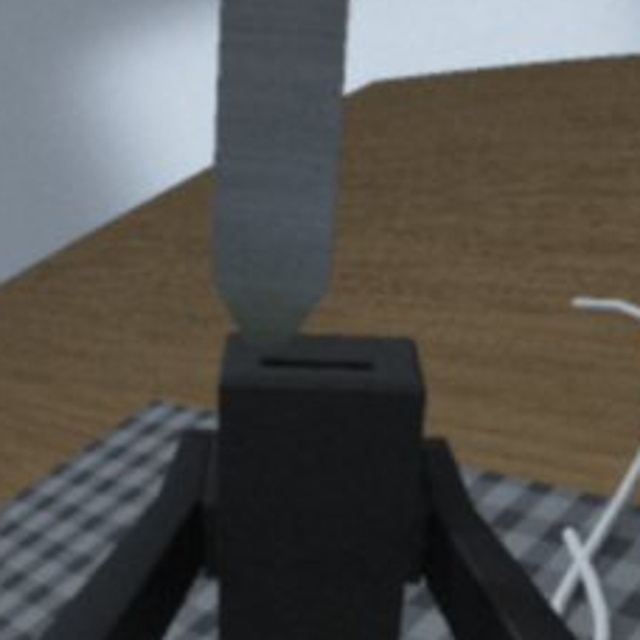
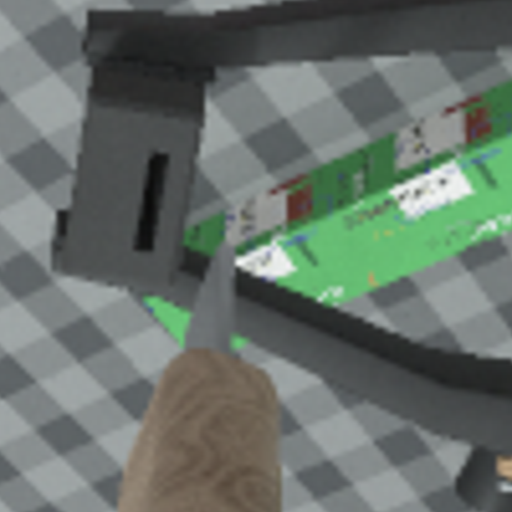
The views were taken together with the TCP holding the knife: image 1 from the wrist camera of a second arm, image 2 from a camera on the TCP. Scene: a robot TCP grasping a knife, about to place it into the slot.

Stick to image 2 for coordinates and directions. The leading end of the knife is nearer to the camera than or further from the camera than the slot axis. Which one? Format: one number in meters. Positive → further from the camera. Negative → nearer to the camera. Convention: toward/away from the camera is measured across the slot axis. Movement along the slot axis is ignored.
0.0083
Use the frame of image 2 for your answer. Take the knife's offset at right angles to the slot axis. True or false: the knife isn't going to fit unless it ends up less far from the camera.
True
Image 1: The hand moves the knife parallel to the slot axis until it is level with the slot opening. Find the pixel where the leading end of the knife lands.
[265, 393]
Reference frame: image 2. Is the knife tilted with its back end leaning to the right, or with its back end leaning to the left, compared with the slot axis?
Left
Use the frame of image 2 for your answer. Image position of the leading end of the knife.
[210, 271]
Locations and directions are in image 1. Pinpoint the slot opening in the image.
[318, 363]
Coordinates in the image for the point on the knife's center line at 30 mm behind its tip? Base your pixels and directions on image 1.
[279, 95]
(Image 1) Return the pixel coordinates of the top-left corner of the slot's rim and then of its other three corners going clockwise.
[261, 357], [374, 361], [375, 370], [260, 365]
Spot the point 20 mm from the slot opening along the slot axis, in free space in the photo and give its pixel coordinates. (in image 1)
[325, 215]
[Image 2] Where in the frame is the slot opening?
[151, 202]
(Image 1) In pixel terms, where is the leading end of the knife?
[266, 346]
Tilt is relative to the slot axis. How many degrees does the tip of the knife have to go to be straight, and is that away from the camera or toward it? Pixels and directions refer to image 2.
2°, toward the camera
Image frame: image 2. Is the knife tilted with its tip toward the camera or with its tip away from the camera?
It's tilted 2° with its tip away from the camera.
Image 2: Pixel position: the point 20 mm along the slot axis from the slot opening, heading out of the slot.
[150, 248]
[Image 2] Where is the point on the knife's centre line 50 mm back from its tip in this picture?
[202, 402]
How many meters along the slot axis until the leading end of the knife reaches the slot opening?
0.0063 m
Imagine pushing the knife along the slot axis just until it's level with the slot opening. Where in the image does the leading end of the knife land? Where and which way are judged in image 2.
[210, 256]
